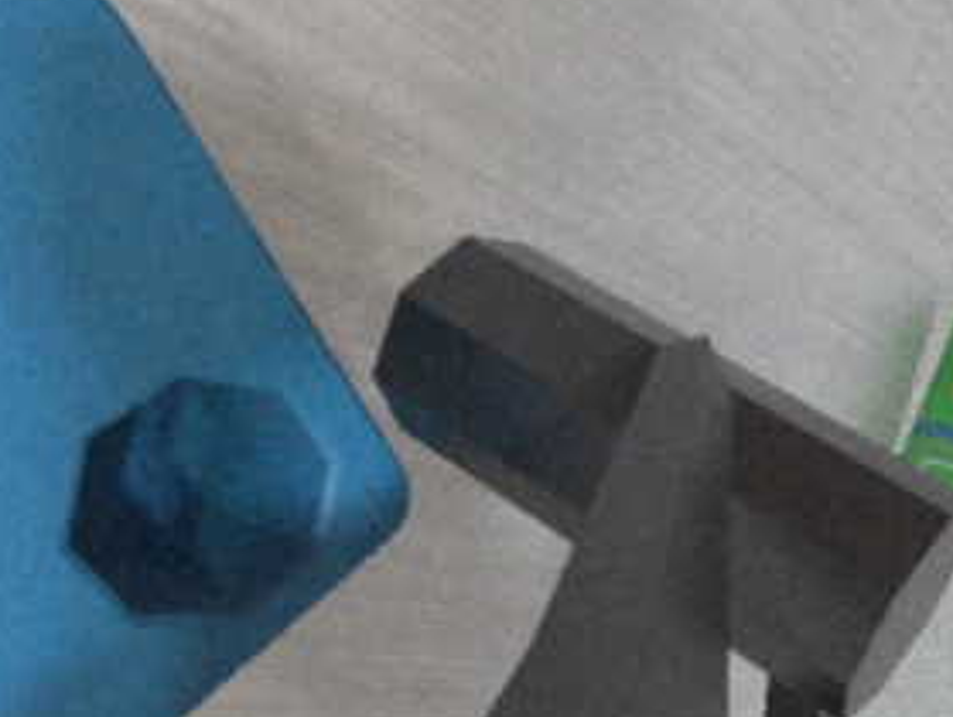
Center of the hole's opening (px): [214, 502]
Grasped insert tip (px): [462, 335]
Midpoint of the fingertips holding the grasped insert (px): [754, 491]
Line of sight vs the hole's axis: 30°
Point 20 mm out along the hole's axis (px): [318, 553]
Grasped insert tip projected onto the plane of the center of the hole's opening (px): [437, 329]
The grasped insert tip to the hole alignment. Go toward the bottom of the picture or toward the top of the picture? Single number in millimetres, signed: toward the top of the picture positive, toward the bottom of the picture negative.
-26.4
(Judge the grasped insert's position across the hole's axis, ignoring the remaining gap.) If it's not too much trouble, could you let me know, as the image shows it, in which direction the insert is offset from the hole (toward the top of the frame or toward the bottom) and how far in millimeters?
Toward the top of the frame, 26.4 mm
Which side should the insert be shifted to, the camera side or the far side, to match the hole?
The camera side, 17.9 mm.
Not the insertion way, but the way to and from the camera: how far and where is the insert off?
17.9 mm too far from the camera
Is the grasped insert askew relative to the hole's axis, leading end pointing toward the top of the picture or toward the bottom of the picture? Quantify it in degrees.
13° up
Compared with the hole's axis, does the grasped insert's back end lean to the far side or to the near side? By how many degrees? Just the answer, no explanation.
17° to the far side
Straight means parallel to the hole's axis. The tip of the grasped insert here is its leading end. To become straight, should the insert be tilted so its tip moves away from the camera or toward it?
It should be tilted so its tip moves away from the camera.
